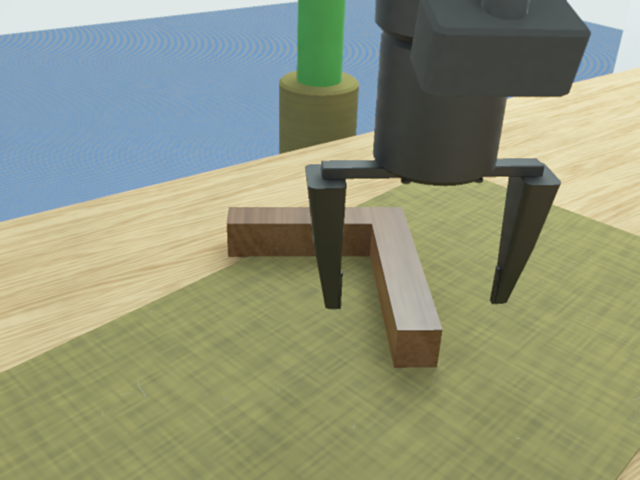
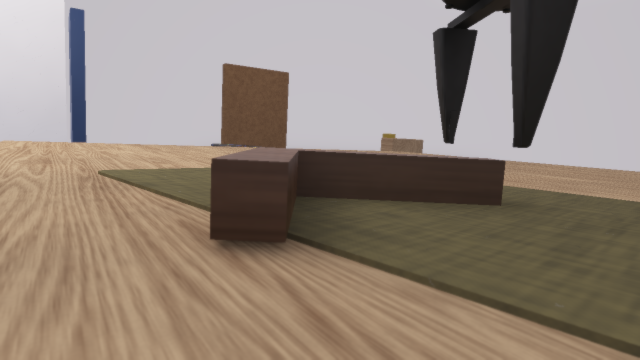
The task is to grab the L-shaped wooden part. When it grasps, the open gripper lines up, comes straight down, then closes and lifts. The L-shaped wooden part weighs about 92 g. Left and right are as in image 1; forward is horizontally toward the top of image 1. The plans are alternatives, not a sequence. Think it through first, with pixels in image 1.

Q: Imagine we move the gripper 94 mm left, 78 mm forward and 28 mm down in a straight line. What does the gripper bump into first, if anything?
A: Path of the gripper's tip: (416, 304) to (255, 267)
Height above the table: 34 mm to 6 mm
After 40 mm, a finger hits the L-shaped wooden part at (427, 285).
Answer: The L-shaped wooden part

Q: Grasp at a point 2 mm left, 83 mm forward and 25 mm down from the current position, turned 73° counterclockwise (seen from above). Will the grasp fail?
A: Open fingertips: (387, 296) and (401, 232)
Their height above the table: 9 mm
Way in: a finger hits the L-shaped wooden part at (403, 212).
Answer: Yes.
